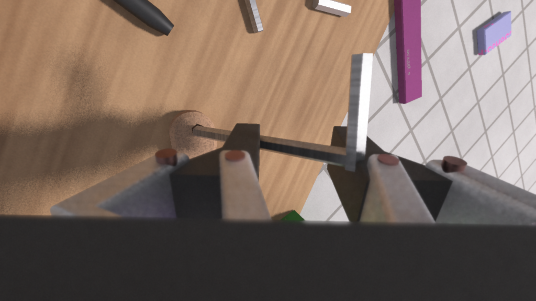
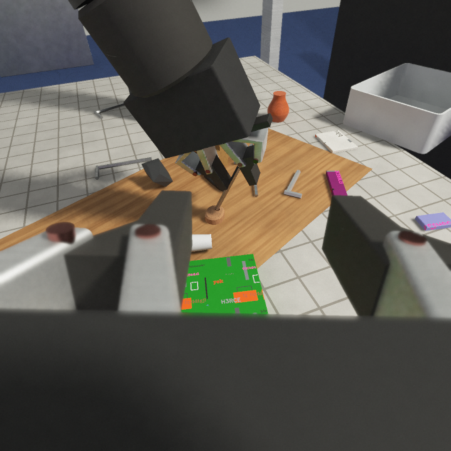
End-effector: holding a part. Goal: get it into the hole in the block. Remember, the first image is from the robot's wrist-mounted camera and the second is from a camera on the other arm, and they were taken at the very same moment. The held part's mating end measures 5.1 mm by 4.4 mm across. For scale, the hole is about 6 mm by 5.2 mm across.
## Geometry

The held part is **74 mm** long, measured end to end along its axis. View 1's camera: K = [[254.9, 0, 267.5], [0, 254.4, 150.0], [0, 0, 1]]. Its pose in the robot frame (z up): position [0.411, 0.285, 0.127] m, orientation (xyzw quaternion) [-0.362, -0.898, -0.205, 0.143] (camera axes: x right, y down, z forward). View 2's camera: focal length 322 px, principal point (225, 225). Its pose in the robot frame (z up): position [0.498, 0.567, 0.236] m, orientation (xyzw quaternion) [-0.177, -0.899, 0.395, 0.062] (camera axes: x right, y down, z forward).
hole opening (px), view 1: (198, 130)
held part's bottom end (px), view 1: (197, 131)
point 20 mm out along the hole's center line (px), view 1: (207, 140)
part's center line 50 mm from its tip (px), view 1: (287, 147)
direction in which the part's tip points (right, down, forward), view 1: [-0.74, -0.15, 0.66]
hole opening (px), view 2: (217, 209)
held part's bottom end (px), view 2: (216, 208)
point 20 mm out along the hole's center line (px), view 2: (216, 194)
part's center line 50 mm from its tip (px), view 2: (235, 174)
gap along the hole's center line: 1.0 mm
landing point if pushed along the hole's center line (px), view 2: (216, 209)
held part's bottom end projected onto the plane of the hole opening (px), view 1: (196, 130)
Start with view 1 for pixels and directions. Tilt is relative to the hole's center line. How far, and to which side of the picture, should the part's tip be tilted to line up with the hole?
24° to the right
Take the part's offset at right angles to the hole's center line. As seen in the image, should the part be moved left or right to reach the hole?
Right
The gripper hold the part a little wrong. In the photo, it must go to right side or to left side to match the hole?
Right side
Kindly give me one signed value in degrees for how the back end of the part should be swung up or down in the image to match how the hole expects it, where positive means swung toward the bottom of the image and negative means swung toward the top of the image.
+3°
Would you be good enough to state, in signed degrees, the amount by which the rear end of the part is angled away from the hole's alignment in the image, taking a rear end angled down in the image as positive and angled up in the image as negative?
-3°
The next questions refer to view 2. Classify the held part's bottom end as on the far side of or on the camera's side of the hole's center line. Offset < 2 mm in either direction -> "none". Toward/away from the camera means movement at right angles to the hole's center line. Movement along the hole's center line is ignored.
none
